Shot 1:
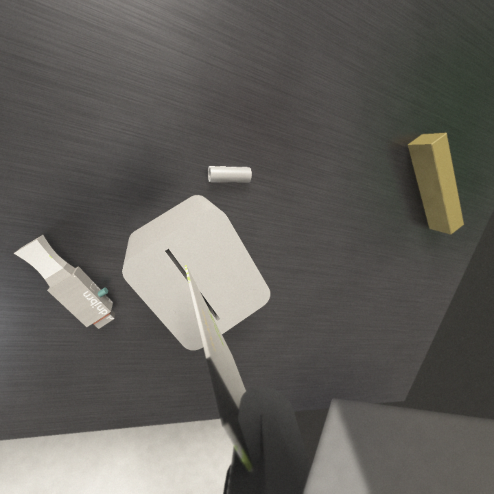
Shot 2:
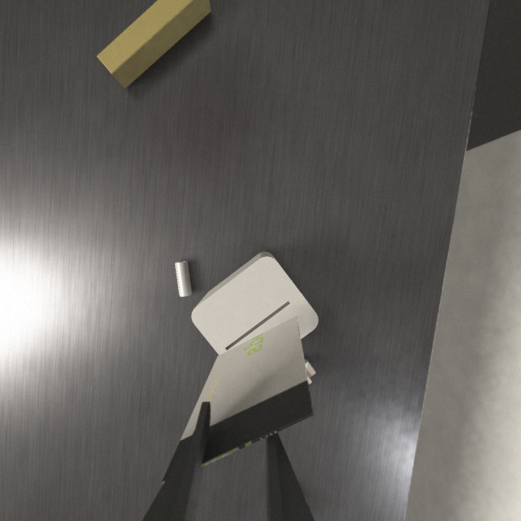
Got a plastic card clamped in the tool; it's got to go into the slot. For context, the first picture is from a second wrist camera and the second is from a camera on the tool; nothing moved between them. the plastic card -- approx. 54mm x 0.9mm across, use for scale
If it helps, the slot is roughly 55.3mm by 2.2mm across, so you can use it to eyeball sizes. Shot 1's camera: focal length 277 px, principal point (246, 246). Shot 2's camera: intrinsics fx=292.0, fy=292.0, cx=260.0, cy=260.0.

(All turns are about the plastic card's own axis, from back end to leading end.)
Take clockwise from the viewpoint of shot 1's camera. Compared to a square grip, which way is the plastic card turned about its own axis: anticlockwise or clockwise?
Anticlockwise

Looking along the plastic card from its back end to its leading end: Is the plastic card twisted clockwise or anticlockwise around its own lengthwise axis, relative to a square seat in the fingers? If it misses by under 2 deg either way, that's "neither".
Anticlockwise

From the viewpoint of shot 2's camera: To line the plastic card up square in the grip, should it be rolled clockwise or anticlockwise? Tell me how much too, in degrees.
30 deg clockwise

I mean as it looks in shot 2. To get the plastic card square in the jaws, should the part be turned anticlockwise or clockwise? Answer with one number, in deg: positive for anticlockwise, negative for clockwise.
-30
